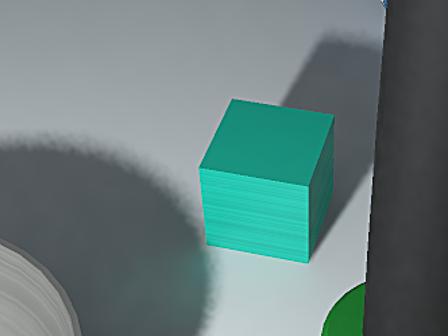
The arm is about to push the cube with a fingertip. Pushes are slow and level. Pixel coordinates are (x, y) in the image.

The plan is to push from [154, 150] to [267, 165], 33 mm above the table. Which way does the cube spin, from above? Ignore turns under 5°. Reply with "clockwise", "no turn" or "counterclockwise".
clockwise
